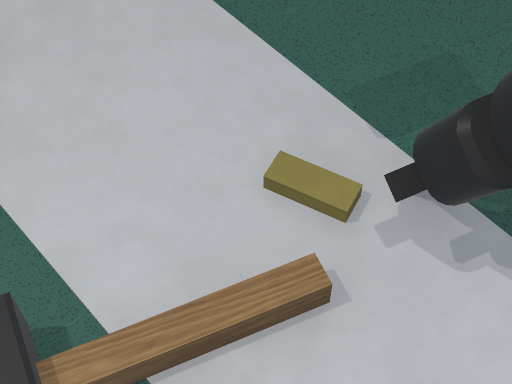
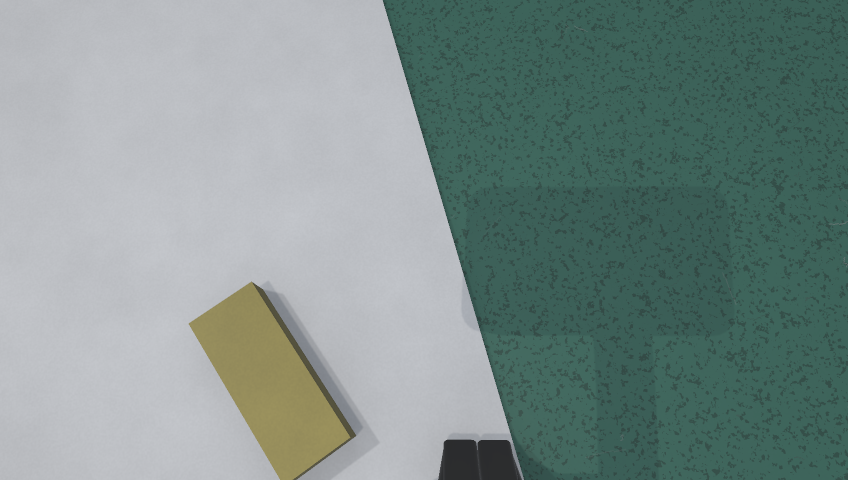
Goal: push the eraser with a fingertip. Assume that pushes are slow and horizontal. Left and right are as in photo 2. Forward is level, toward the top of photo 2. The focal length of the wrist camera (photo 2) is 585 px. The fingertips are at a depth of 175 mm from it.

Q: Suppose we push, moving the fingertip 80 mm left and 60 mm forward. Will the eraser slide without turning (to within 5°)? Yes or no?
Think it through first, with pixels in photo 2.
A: The push goes from [476, 459] to [232, 267].
In photo 2, it goes mostly left.
The center of mass is at [272, 379].
The push's line passes above the center of mass.
Pushing left, above the center of mass, turns it counterclockwise.
Answer: No
